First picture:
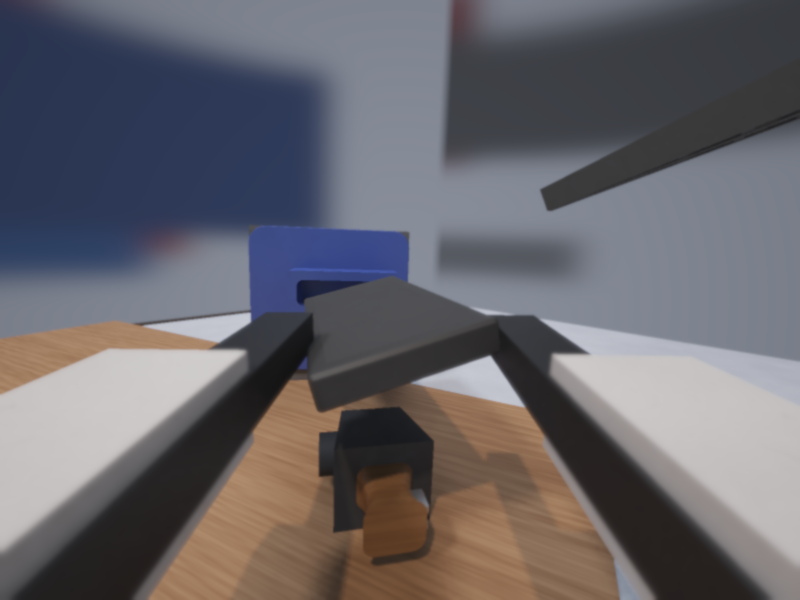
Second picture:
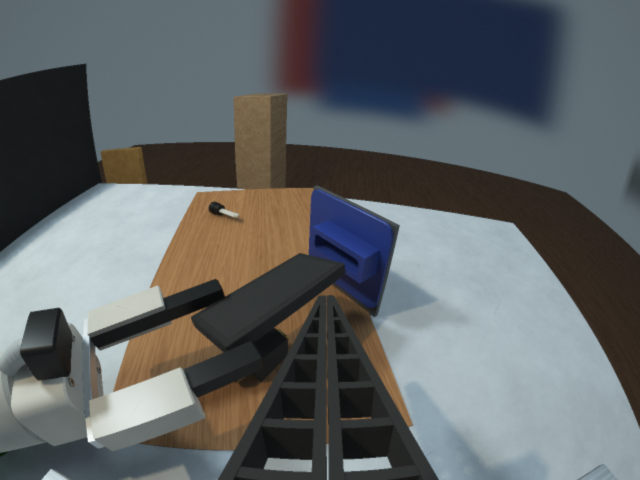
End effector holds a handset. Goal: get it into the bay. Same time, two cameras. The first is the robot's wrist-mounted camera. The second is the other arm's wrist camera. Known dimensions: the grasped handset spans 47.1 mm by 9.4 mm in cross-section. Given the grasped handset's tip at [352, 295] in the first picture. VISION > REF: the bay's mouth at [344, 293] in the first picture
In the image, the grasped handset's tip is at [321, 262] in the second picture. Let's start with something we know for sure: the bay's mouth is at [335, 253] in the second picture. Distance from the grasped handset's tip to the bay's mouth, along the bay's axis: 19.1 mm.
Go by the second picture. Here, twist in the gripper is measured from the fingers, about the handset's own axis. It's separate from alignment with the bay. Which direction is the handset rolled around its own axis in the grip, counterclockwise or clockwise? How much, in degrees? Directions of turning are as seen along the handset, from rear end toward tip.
14° counterclockwise
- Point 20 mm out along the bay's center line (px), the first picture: [342, 299]
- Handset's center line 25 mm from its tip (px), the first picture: [359, 303]
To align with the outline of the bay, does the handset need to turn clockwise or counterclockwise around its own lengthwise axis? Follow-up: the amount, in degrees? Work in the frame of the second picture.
15° clockwise
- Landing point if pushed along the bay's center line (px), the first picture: [352, 290]
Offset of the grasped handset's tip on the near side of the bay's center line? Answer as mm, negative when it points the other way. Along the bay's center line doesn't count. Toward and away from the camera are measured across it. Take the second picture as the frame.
+4.8
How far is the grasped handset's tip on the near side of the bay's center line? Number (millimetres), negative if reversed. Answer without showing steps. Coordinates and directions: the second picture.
+4.8
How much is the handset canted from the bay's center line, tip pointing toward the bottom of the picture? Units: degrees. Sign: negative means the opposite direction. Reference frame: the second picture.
-6
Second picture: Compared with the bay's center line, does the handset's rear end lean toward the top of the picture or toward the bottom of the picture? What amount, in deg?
6° down
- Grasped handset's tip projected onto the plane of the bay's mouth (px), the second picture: [339, 254]
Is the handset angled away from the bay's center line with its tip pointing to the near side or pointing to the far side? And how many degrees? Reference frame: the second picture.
6° to the far side
